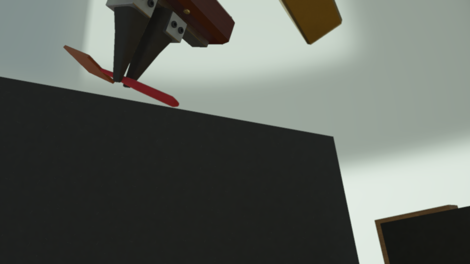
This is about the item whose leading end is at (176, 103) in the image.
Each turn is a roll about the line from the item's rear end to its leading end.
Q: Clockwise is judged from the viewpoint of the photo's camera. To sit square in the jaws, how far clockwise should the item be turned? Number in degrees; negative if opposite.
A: -15.2
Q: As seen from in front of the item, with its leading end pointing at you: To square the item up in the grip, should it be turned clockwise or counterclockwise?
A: counterclockwise
